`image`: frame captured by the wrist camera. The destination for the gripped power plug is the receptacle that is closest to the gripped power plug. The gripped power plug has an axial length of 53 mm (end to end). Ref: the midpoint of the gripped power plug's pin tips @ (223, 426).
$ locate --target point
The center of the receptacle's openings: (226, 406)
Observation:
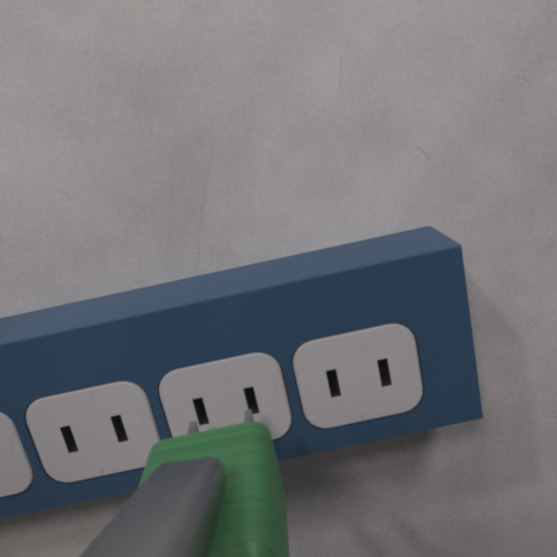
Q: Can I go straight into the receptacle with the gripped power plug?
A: Yes. It's lined up and straight, so slide it straight in.
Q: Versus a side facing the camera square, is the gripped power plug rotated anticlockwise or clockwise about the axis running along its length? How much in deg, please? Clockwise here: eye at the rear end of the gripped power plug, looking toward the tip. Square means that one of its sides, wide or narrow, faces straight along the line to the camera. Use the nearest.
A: Anticlockwise, 19 degrees
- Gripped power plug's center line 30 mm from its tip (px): (214, 515)
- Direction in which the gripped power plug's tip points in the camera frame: [-0.04, -0.28, 0.96]
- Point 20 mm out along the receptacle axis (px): (221, 451)
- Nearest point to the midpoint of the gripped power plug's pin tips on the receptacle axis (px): (223, 426)
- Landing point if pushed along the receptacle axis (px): (226, 406)
